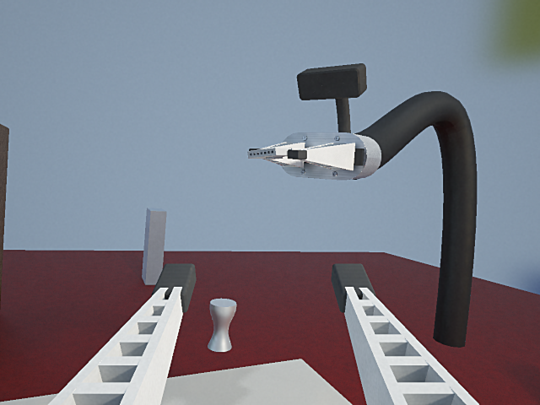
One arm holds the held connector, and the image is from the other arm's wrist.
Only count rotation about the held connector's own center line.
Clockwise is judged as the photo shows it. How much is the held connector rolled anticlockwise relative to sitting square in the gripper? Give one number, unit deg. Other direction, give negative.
8
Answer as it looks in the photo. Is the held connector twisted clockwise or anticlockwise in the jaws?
anticlockwise
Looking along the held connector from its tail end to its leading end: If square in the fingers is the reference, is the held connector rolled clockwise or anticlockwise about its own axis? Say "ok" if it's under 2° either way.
clockwise
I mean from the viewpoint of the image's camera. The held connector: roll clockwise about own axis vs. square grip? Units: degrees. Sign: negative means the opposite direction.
-8
